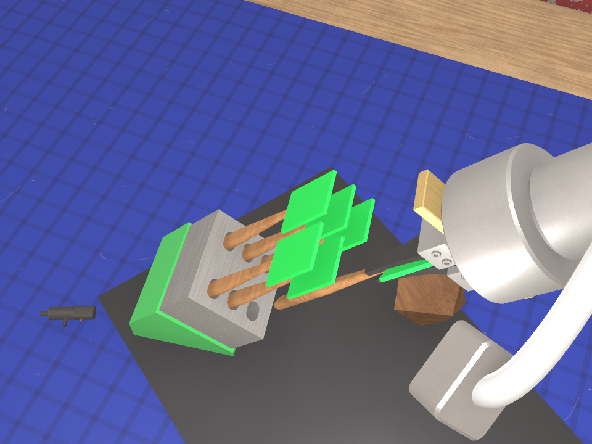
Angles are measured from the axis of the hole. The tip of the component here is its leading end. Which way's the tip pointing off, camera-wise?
Toward the camera.
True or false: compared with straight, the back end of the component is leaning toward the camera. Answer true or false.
false
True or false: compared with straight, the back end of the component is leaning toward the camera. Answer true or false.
false
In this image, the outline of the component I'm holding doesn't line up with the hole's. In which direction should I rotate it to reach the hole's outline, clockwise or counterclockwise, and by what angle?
Counterclockwise, 27°.
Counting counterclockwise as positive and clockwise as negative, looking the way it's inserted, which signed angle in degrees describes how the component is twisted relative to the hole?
-27°
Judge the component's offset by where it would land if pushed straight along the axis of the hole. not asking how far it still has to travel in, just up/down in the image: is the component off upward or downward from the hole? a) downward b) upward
a
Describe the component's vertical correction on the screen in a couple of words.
Move it up
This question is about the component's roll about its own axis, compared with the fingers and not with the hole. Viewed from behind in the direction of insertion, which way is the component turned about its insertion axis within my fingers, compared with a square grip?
Clockwise
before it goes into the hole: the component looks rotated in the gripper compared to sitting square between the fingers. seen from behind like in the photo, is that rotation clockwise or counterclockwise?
clockwise
